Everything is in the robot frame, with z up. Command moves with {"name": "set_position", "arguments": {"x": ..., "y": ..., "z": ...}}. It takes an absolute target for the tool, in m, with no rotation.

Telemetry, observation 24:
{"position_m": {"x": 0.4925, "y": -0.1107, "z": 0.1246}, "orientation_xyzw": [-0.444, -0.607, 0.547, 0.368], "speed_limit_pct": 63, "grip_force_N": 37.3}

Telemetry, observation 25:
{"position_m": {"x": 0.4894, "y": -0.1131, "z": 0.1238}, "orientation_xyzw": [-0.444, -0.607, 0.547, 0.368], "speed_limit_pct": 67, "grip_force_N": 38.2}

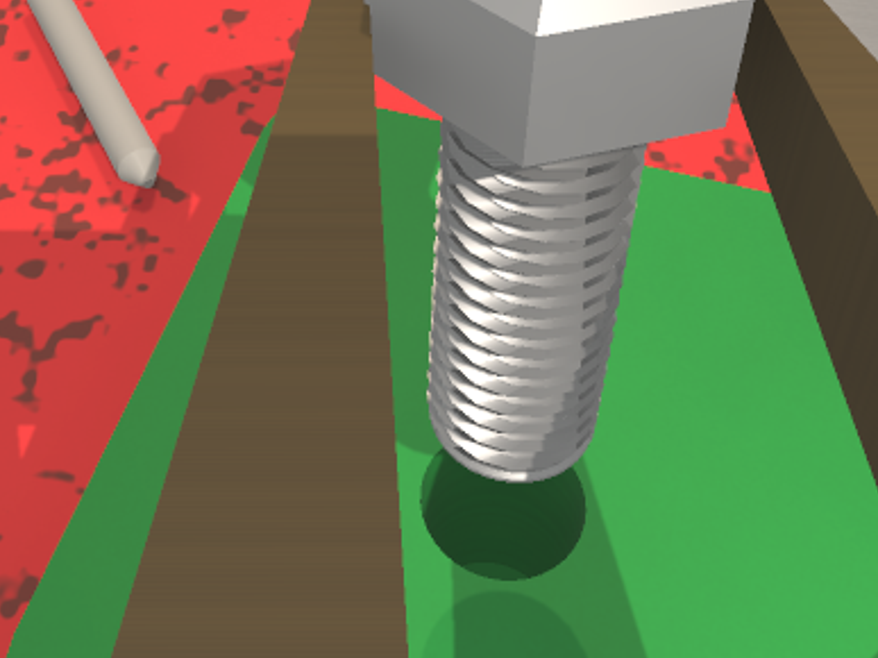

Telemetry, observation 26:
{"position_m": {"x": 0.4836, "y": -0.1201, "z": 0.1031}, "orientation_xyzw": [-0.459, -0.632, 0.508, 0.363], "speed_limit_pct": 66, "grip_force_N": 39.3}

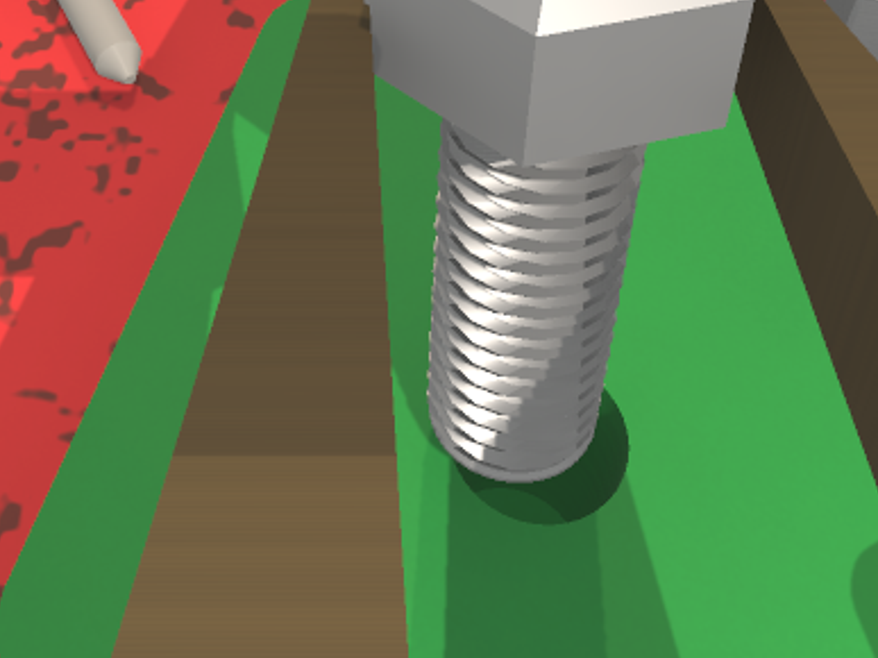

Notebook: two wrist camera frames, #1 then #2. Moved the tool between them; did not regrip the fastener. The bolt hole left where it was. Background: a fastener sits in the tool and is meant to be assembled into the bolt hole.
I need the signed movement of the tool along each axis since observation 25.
{"x": -0.0058, "y": -0.0070, "z": -0.0207}
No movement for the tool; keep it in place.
{"name": "set_position", "arguments": {"x": 0.4836, "y": -0.1201, "z": 0.1031}}
